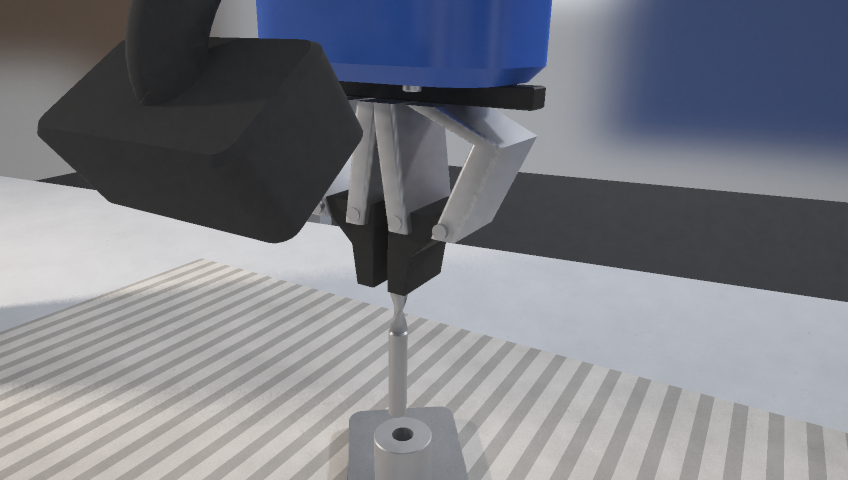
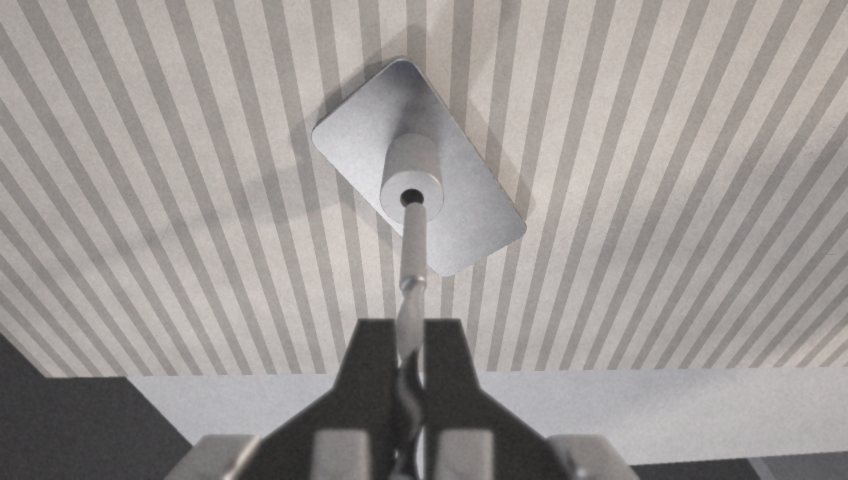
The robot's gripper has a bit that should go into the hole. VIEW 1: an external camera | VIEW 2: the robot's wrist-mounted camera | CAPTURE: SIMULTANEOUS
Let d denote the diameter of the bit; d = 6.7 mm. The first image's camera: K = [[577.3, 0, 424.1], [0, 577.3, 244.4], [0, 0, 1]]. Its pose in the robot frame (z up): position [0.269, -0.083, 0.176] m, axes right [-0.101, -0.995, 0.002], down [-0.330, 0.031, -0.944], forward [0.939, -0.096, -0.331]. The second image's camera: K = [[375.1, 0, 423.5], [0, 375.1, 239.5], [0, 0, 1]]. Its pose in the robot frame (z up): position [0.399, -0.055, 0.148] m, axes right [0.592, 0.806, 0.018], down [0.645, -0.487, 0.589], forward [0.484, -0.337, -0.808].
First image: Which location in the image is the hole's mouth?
(402, 434)
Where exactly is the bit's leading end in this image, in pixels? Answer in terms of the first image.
(397, 413)
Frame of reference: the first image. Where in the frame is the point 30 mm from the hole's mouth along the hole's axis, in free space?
(401, 363)
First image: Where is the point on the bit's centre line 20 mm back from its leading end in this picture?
(397, 365)
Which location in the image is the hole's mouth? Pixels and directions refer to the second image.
(411, 199)
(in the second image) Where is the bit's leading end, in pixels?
(415, 210)
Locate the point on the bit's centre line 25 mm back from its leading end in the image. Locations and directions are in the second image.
(413, 263)
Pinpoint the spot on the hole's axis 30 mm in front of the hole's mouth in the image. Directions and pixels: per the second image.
(411, 255)
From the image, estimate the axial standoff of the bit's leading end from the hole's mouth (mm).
9.7
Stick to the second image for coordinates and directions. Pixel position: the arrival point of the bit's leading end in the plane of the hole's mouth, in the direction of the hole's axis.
(415, 195)
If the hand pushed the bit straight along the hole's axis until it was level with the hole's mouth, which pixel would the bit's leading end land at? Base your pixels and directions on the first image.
(397, 435)
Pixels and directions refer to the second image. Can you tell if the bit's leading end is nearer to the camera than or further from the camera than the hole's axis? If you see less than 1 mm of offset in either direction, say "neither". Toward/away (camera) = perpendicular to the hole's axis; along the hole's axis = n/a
nearer
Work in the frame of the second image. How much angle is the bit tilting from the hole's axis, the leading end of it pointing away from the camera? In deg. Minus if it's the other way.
-0.6
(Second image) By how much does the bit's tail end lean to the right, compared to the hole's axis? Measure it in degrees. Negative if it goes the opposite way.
-1.0
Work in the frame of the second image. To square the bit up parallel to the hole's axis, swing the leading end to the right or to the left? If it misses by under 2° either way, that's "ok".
ok
